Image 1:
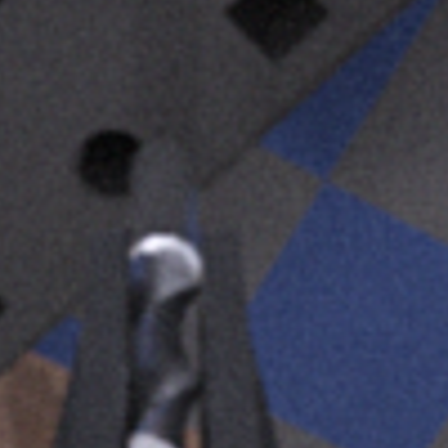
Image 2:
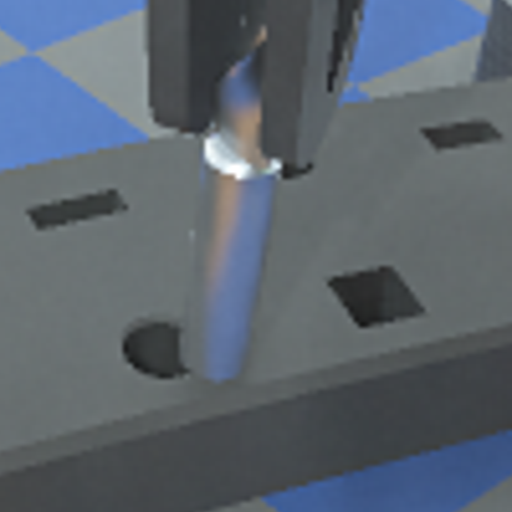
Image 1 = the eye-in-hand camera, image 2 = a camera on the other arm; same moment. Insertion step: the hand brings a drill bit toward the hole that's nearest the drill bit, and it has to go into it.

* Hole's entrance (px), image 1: (114, 166)
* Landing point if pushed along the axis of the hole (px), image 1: (162, 167)
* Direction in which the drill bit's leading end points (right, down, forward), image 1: [0.00, -0.45, 0.89]
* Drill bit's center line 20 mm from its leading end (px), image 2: (232, 227)
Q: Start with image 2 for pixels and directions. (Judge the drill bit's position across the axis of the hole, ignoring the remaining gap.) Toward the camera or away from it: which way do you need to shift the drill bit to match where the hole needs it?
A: Away
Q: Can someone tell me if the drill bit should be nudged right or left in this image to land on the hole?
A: It should be nudged left.
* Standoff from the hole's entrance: 0.5 mm
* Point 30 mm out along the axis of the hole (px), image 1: (101, 261)
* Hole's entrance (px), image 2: (162, 346)
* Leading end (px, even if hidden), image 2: (213, 359)
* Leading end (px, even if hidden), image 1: (162, 169)
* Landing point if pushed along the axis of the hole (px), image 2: (212, 362)
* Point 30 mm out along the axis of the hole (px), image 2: (184, 134)
